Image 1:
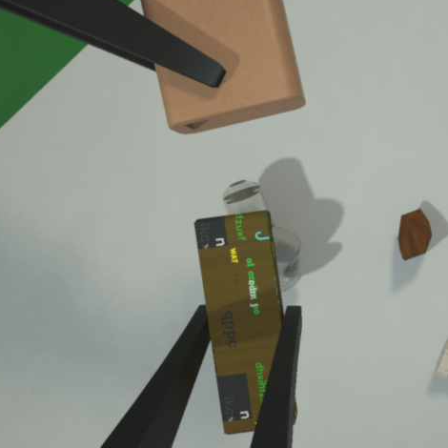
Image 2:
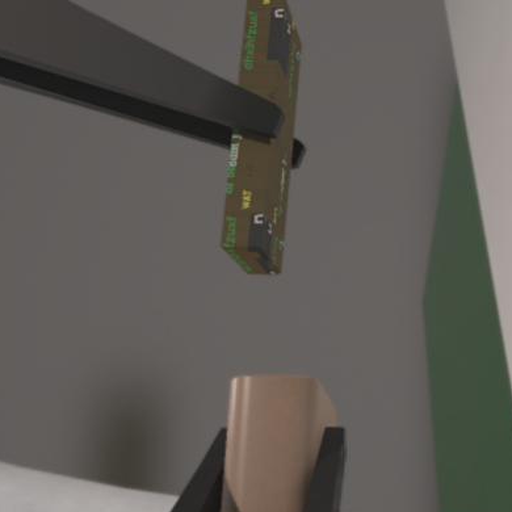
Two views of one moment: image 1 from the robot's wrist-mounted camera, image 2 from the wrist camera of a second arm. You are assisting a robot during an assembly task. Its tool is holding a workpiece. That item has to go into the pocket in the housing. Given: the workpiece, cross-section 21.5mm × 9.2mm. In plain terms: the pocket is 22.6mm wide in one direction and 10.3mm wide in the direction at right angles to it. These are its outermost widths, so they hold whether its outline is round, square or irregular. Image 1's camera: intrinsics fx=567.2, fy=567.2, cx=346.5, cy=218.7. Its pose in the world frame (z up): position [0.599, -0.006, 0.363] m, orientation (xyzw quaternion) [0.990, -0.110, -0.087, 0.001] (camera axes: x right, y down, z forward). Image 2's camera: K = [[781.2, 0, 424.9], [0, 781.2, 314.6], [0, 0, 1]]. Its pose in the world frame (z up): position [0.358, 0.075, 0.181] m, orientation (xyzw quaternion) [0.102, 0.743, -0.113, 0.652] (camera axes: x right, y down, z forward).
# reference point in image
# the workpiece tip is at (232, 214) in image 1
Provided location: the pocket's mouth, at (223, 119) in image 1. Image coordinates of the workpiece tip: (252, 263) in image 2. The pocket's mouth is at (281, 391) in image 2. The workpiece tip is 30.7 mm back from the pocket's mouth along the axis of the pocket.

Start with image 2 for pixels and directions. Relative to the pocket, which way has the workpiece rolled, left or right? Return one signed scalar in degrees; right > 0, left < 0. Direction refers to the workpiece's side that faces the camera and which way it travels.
-2
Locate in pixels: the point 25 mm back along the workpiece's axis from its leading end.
(261, 165)
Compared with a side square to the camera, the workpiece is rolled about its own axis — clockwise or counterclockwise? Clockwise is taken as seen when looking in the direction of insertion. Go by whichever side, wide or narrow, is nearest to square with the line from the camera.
Clockwise
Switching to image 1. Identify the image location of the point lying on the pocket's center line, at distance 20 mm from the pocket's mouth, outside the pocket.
(237, 180)
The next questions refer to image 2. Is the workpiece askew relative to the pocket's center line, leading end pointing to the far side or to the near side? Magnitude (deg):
6° to the far side
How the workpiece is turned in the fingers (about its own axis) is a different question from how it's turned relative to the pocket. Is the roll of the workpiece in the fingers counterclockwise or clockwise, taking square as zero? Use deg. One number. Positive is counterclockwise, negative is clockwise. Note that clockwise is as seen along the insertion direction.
-1
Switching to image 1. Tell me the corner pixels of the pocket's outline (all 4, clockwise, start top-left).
(184, 125), (254, 108), (261, 114), (194, 130)
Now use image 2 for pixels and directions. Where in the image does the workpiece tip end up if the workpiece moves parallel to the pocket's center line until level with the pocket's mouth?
(243, 389)
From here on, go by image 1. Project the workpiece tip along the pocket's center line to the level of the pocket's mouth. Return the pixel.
(210, 116)
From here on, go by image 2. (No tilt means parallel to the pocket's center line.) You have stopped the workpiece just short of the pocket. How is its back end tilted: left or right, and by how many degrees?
Right, 2°
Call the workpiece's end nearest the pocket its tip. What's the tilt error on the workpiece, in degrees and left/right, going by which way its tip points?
2° left
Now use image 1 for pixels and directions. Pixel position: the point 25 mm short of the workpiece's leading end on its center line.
(243, 295)
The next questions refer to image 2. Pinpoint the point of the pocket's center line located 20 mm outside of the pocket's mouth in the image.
(285, 308)
